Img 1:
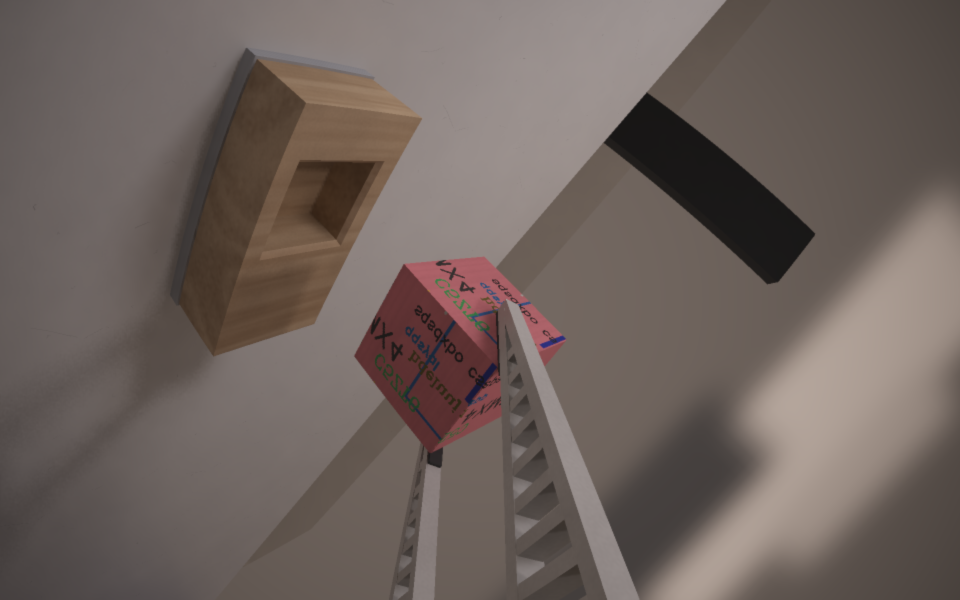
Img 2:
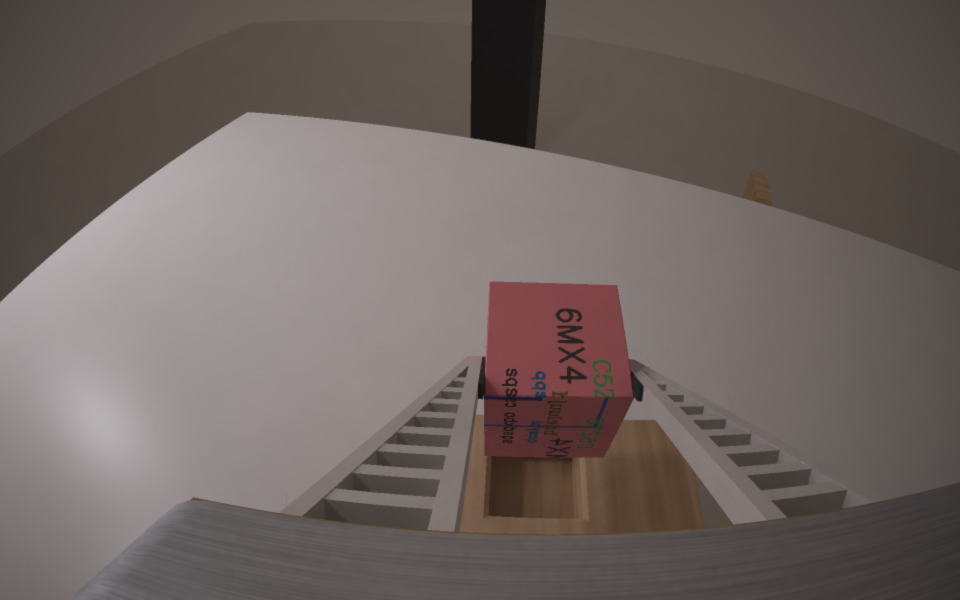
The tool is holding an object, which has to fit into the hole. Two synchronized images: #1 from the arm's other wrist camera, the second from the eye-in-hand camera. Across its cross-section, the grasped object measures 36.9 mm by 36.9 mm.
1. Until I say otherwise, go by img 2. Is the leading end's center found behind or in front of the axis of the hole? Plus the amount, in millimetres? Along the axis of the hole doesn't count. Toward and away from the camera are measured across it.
In front, 4 mm

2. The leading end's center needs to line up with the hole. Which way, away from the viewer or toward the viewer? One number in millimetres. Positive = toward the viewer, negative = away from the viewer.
-4

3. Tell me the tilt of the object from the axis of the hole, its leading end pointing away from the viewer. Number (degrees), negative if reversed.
+8

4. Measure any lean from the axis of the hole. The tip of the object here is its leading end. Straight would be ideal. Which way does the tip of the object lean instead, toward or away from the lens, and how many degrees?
Away from the lens, 8°
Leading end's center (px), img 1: (419,304)
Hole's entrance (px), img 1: (322,208)
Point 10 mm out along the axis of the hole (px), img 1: (338,225)
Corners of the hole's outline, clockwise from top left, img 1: (302,165), (378,165), (339,242), (265,255)
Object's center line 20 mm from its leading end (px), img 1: (459,349)
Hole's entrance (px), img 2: (536,474)
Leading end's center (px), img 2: (543,405)
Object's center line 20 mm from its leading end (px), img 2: (550,373)
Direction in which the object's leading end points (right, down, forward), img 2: [0.01, 0.64, 0.77]
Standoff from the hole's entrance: 54 mm
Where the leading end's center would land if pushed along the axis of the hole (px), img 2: (528,480)
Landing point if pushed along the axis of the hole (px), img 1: (320,201)

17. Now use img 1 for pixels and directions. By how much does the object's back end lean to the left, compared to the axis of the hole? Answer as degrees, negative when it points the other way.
+3
